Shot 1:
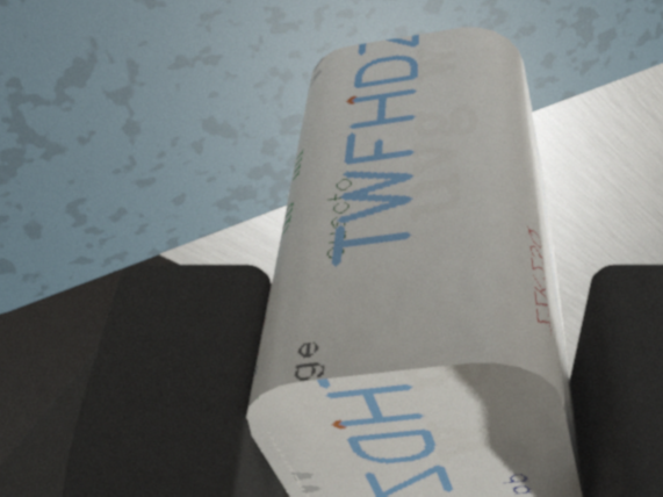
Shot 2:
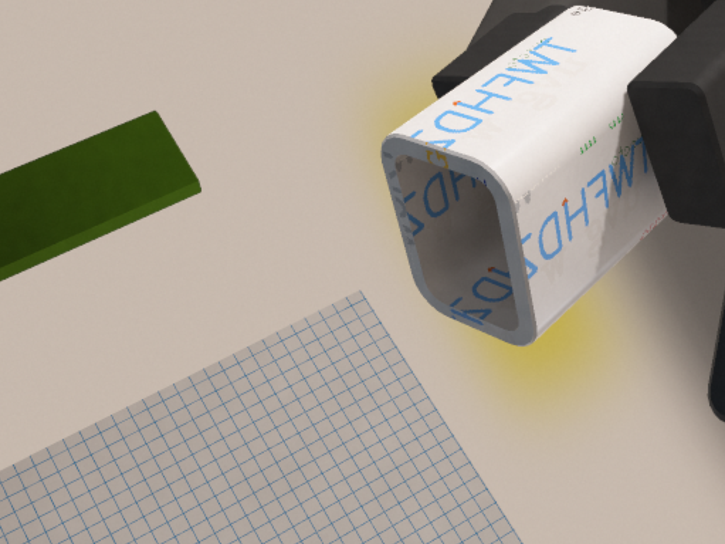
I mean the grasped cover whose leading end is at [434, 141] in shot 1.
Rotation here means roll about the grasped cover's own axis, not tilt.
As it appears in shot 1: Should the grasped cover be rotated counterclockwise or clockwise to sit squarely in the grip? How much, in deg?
12° clockwise
